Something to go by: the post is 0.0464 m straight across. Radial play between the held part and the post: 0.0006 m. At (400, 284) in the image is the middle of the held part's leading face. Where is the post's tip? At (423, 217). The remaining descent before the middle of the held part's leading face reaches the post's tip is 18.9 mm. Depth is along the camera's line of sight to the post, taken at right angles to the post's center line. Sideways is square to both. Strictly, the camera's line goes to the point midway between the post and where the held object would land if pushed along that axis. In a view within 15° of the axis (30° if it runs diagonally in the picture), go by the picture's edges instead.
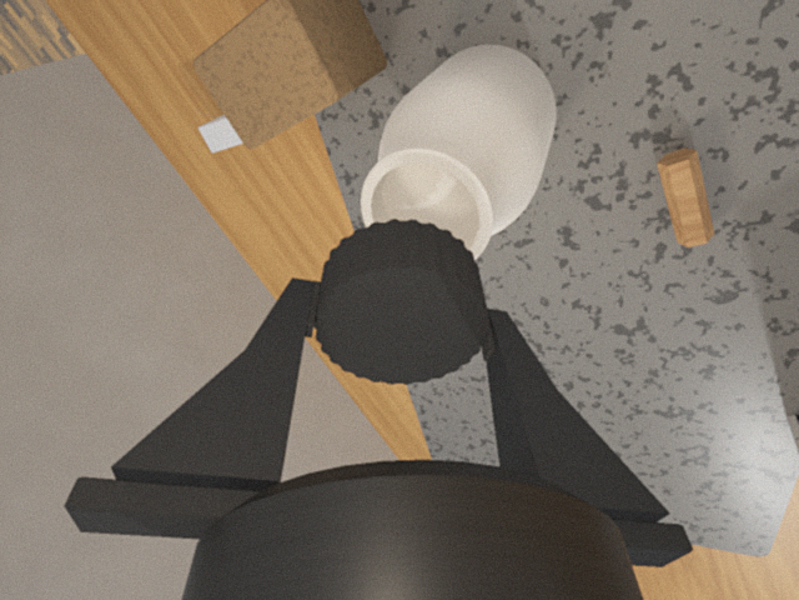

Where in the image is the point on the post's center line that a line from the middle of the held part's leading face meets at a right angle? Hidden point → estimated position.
(404, 246)

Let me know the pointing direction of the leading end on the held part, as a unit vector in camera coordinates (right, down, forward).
[-0.02, -0.69, 0.72]

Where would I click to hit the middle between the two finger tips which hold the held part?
(401, 299)

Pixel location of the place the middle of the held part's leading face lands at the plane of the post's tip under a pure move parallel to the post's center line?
(418, 254)

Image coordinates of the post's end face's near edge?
(454, 164)

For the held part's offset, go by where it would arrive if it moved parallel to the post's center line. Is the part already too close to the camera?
No

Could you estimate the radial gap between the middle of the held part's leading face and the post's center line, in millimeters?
15.1
